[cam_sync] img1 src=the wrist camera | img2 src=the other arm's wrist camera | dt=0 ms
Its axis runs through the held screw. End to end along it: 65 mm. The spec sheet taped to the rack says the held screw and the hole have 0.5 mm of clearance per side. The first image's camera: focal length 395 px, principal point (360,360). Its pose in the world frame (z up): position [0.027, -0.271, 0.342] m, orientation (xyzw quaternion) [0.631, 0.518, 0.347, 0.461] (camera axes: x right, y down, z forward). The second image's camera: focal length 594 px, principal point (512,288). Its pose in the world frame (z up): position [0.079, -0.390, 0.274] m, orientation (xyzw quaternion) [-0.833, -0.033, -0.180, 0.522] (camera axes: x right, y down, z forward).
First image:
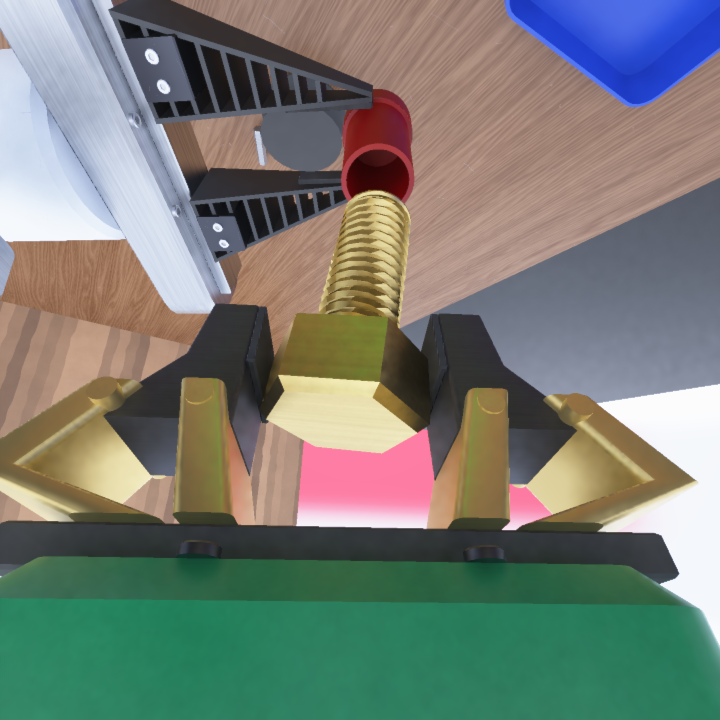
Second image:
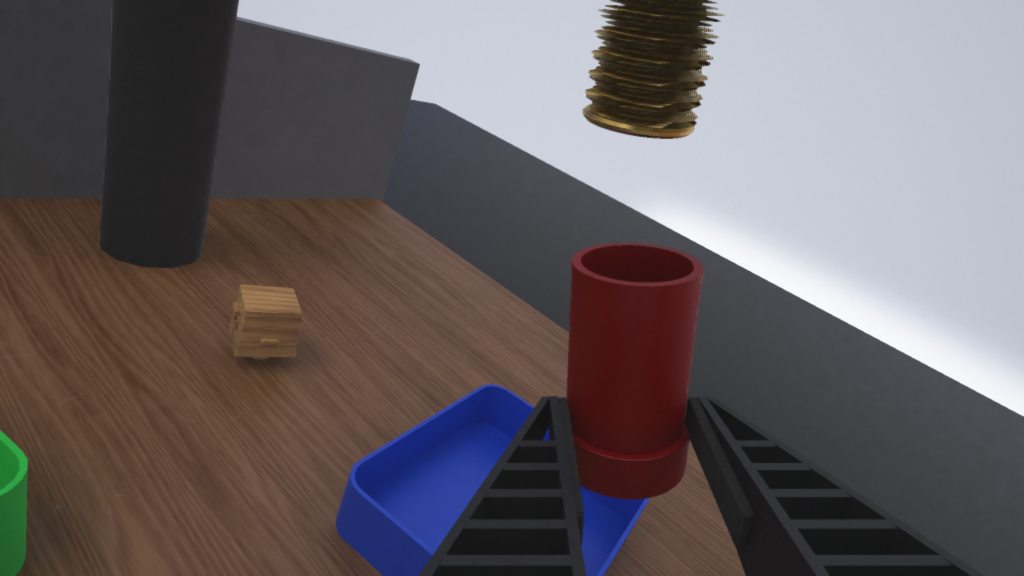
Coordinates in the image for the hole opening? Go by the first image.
(377,182)

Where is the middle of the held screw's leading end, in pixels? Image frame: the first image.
(377,218)

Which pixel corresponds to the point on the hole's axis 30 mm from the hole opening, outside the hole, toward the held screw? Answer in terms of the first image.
(378,233)

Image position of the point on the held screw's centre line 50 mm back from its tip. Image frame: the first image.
(350,364)

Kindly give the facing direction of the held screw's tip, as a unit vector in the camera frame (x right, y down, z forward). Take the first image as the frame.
[0.14, -0.84, 0.53]

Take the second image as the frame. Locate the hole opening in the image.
(636,262)

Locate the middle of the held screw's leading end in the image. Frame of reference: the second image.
(637,123)

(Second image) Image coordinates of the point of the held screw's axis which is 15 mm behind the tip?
(656,30)

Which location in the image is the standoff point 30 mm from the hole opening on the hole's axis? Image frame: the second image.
(650,96)

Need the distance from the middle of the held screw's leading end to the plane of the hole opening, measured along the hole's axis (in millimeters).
25.5 mm

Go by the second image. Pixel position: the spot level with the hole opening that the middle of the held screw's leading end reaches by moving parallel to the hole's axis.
(626,262)

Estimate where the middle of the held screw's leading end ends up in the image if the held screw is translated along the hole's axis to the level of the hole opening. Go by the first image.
(377,176)

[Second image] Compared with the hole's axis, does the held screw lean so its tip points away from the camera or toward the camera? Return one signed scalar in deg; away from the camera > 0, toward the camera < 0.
5.8

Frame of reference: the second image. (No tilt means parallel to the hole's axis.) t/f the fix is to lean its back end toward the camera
false

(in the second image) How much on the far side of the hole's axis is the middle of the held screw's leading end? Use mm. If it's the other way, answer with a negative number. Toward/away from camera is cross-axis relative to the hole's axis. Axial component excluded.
-0.5

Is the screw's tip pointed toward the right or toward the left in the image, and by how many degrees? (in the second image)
Toward the left, 7.6°

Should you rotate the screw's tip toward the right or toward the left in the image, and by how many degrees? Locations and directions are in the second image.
Toward the right, 7.6°

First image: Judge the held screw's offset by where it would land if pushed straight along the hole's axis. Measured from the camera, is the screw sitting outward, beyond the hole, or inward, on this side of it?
Inward

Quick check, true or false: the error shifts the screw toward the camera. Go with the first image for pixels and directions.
True
